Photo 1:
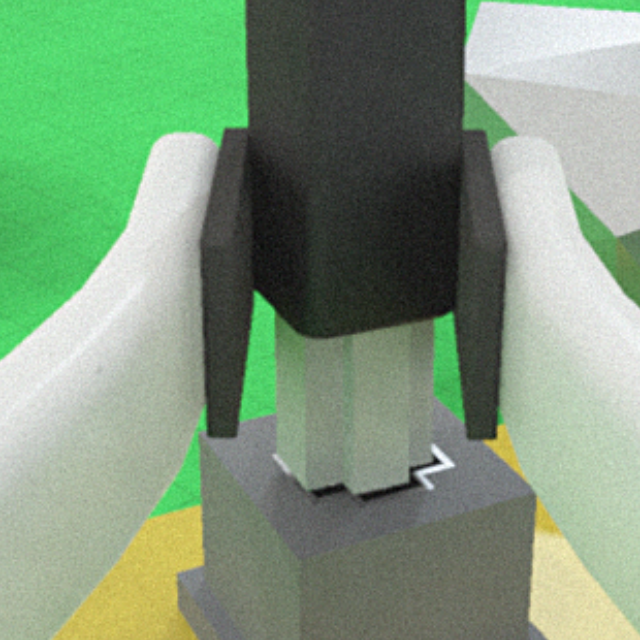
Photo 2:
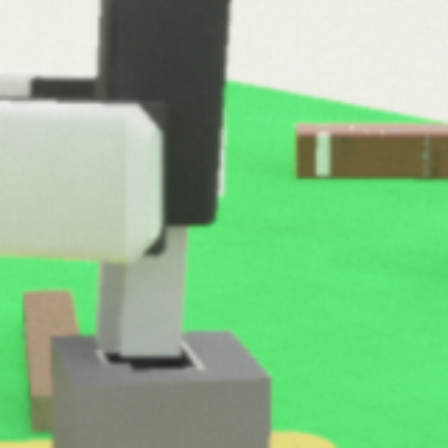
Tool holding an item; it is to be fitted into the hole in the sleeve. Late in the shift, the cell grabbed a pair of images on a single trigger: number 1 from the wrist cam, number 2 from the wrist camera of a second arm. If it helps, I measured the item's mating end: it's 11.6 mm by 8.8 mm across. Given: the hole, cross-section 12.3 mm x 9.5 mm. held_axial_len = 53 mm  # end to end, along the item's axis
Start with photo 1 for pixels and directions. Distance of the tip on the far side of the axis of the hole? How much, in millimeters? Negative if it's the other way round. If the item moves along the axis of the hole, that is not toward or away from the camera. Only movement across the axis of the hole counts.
-1.7
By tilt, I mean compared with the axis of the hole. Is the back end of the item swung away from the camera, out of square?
Yes
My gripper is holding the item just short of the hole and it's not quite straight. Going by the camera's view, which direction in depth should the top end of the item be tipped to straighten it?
Toward the camera
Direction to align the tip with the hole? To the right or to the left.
Right
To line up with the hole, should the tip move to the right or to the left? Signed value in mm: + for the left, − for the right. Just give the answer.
-0.7
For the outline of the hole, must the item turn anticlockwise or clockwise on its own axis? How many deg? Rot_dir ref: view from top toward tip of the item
Anticlockwise, 3°
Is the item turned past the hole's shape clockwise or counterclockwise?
clockwise
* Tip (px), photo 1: [354, 460]
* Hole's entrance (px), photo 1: [362, 460]
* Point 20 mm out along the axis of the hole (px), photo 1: [364, 252]
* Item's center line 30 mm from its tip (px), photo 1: [354, 126]
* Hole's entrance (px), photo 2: [156, 356]
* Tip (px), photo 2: [144, 344]
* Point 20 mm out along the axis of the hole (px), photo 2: [158, 180]
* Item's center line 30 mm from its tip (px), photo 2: [159, 78]
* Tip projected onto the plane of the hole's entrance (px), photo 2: [144, 353]
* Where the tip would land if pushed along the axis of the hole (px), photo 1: [354, 471]
